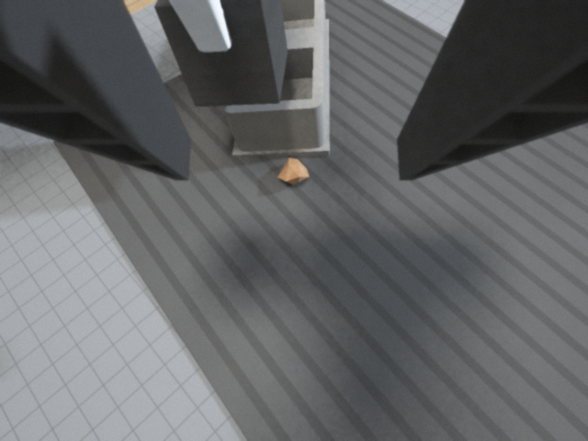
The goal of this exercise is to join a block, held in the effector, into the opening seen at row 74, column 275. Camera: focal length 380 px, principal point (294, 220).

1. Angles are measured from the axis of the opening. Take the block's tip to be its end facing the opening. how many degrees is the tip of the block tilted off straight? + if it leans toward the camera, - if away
+3.9°

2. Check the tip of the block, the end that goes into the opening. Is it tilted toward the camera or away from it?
Toward the camera

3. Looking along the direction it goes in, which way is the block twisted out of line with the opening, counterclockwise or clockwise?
It's twisted 1.9° clockwise out of line.

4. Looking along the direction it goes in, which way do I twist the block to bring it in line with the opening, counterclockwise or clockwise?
Twist it 1.9° counterclockwise.

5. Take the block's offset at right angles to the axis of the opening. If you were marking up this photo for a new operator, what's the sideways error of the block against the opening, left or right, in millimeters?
Left, 19 mm

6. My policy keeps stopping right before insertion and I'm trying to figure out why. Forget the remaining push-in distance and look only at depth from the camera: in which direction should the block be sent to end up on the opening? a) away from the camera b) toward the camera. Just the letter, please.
a
